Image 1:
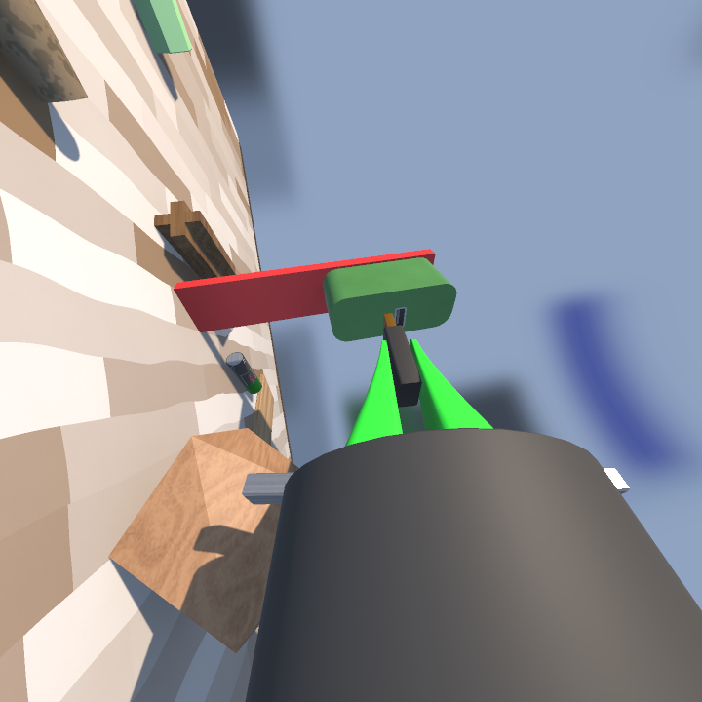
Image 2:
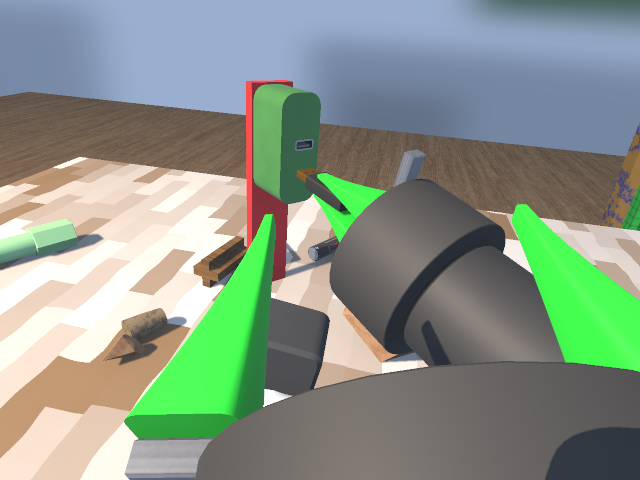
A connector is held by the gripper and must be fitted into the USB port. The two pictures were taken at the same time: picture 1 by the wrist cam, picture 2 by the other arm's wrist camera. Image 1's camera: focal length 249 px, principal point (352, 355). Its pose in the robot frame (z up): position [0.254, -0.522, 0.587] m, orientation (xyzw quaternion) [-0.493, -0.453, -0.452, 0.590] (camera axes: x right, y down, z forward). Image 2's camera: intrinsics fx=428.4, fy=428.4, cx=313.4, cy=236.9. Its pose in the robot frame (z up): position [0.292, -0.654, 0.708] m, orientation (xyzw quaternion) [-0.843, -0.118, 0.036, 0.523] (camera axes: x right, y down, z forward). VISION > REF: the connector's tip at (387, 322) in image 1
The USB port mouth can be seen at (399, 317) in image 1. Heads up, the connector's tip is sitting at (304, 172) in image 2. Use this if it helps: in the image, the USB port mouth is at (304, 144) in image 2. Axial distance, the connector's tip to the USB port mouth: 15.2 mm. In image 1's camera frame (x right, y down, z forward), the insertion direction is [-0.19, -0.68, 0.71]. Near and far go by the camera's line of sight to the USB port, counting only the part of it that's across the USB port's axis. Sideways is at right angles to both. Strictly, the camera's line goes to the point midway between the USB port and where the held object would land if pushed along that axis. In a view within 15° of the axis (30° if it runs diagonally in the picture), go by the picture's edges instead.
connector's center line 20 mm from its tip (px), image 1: (395, 349)
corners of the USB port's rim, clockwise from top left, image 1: (396, 309), (404, 308), (402, 325), (395, 326)
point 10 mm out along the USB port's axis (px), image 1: (405, 328)
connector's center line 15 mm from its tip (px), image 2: (318, 181)
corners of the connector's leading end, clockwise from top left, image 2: (296, 170), (312, 167), (311, 173), (296, 176)
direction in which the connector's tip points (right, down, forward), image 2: [-0.60, -0.49, 0.64]
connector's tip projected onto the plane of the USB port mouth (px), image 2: (291, 165)
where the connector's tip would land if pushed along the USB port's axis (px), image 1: (379, 306)
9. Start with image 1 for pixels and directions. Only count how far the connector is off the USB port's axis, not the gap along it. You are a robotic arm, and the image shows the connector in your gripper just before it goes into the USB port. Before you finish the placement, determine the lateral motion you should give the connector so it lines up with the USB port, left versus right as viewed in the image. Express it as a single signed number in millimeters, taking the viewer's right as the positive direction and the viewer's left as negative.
+7.2 mm
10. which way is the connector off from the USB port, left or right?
left
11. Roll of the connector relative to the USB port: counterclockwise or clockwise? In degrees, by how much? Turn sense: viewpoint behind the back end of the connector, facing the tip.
0 degrees
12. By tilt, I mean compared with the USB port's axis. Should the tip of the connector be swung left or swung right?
It should be swung left.
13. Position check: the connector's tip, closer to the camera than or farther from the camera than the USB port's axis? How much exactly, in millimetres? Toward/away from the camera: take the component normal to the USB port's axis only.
14.5 mm closer
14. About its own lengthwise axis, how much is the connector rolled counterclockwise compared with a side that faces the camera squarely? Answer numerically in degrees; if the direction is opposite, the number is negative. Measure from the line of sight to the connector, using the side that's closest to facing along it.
-16
